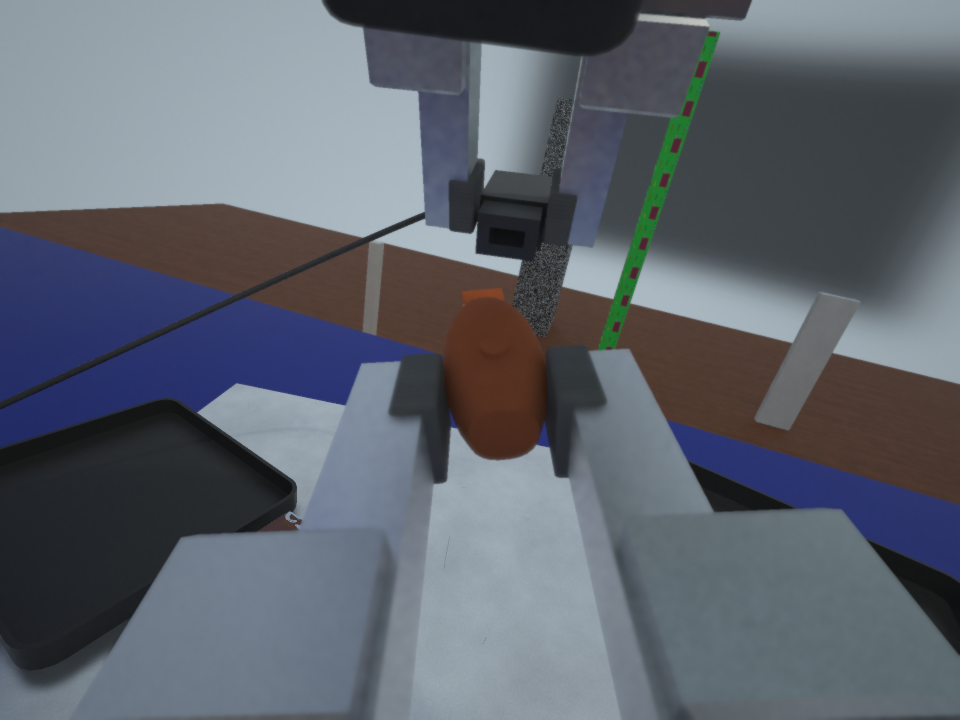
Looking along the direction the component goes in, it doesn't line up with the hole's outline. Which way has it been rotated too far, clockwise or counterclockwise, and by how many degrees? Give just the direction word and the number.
counterclockwise 8

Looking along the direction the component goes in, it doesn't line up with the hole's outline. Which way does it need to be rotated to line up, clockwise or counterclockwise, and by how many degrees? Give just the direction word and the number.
clockwise 8

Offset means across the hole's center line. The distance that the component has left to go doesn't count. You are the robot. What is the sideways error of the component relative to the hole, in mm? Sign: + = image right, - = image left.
-1 mm

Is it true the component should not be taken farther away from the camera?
Yes

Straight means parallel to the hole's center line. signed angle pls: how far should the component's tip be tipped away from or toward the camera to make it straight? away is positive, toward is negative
-5°

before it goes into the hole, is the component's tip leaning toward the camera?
no

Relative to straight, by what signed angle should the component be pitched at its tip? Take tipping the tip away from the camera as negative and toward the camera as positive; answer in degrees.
+5°

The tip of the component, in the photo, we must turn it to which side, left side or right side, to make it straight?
right

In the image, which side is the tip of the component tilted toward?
Left
